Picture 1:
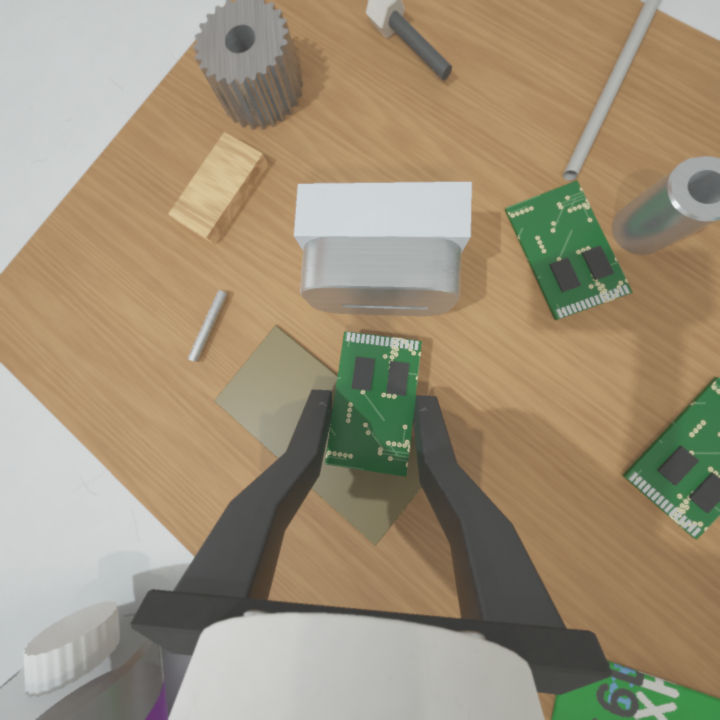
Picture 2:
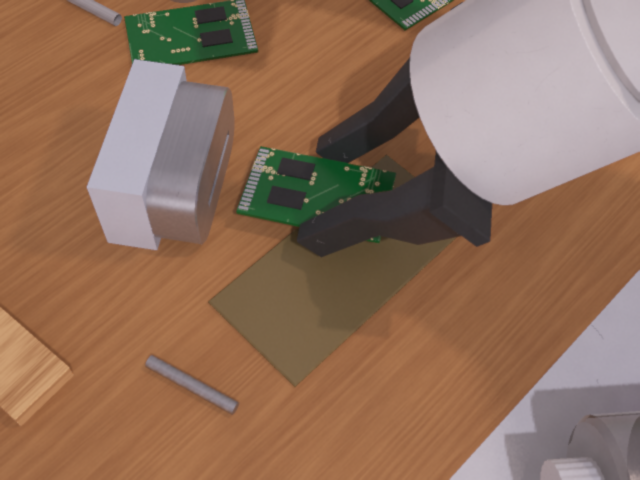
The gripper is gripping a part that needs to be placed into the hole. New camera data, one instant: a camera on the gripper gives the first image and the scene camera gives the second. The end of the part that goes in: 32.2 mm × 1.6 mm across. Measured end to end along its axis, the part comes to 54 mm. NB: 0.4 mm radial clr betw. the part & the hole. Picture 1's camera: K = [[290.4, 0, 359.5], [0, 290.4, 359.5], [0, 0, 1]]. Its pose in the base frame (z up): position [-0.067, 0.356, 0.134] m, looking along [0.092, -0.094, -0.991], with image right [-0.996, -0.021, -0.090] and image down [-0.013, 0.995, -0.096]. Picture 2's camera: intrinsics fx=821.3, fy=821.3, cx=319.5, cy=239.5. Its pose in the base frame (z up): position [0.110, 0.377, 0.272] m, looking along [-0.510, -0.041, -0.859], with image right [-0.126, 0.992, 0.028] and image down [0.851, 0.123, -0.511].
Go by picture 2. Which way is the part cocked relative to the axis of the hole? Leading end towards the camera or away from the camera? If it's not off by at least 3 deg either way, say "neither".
away
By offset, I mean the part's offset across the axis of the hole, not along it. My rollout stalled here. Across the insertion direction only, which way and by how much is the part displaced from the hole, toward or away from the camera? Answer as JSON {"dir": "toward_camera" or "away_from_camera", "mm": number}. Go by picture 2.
{"dir": "away_from_camera", "mm": 4}
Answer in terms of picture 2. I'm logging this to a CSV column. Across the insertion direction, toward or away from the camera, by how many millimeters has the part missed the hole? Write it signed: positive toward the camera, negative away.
-4
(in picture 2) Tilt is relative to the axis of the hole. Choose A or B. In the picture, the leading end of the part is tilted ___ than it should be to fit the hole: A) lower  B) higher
B
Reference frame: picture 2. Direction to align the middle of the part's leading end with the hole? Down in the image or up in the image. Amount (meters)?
up, 0.003 m
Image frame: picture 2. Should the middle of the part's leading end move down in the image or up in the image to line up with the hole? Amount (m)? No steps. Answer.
up, 0.003 m
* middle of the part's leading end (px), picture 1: [382, 336]
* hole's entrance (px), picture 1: [384, 307]
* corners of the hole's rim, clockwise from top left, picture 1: [343, 305], [426, 307], [425, 309], [343, 306]
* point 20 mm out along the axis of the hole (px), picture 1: [381, 356]
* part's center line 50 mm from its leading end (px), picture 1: [366, 460]
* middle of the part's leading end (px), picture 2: [248, 179]
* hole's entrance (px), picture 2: [219, 167]
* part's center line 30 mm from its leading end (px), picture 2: [325, 194]
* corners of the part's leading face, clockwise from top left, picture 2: [260, 145], [260, 148], [236, 213], [235, 211]
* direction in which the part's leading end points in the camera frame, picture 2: [-0.97, -0.20, 0.12]
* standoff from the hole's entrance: 0.011 m
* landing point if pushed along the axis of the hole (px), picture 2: [219, 174]
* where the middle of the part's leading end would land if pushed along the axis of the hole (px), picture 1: [383, 310]
